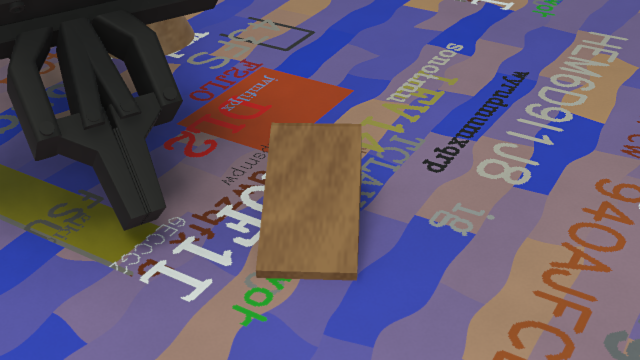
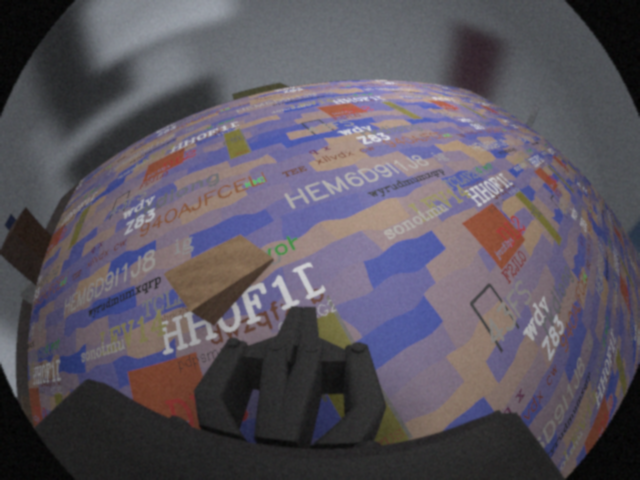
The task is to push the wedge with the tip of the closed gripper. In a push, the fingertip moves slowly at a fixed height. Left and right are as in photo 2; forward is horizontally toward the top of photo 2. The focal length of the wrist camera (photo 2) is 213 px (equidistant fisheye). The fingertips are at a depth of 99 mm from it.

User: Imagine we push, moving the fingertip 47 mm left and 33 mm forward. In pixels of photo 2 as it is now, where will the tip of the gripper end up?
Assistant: (228, 263)

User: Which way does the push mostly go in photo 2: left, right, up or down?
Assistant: left

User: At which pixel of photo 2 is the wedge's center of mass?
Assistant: (214, 279)

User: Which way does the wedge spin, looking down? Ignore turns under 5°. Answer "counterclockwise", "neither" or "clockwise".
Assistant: counterclockwise

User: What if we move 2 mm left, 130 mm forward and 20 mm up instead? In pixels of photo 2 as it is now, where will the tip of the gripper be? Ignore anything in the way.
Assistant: (307, 144)
